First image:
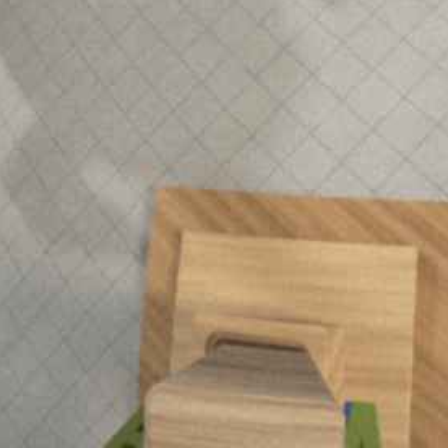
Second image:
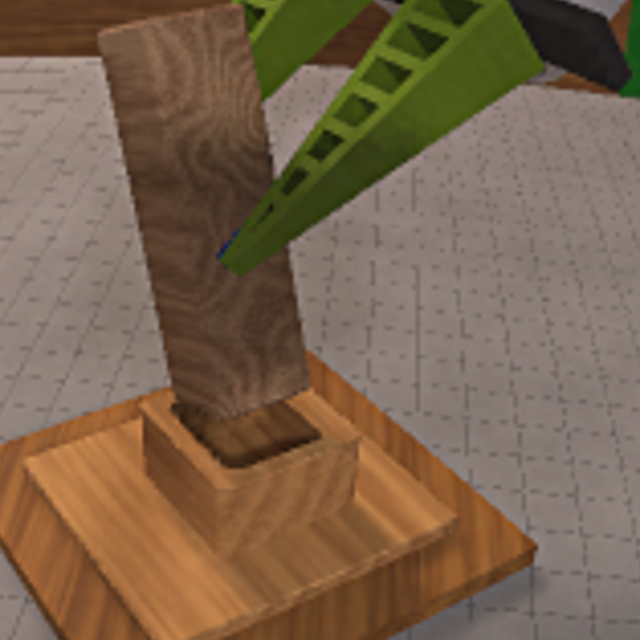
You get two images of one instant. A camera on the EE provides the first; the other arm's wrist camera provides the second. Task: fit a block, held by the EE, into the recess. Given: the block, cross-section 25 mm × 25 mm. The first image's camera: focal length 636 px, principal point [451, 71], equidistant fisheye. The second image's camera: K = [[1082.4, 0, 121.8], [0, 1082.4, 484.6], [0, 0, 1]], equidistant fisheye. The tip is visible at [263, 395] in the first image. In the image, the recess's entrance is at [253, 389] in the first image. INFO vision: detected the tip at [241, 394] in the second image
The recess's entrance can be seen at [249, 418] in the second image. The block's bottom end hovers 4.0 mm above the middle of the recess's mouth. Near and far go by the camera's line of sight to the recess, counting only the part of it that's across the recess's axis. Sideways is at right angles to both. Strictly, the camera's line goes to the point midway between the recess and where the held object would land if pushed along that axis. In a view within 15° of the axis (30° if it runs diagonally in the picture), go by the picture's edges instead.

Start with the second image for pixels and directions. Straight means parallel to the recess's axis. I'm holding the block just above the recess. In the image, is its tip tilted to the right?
Yes
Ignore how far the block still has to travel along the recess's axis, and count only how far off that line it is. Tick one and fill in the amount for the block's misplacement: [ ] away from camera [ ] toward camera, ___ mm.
Away from camera, 3.8 mm
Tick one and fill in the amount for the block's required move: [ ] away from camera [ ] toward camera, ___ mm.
Toward camera, 3.8 mm
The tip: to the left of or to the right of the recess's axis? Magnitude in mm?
left, 1.8 mm
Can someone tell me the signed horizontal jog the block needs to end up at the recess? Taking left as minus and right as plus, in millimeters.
+1.8 mm
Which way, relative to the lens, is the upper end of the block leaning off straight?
Away from the lens
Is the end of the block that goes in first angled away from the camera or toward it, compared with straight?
toward
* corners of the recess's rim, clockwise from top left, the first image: [212, 336], [302, 348], [298, 443], [207, 427]
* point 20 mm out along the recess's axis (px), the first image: [222, 397]
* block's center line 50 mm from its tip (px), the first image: [254, 432]
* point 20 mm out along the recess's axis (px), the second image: [250, 346]
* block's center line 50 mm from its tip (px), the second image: [202, 185]
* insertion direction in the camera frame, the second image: [0.05, 0.76, 0.64]
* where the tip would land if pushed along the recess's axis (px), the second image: [241, 408]
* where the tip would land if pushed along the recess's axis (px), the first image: [268, 394]
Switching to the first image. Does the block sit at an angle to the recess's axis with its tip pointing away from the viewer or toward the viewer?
away
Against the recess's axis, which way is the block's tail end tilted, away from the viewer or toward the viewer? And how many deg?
toward, 17.5°
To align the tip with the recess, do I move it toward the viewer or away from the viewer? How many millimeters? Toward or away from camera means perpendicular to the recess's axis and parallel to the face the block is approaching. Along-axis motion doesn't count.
away, 3.6 mm
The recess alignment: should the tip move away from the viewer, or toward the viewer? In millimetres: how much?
away, 3.6 mm
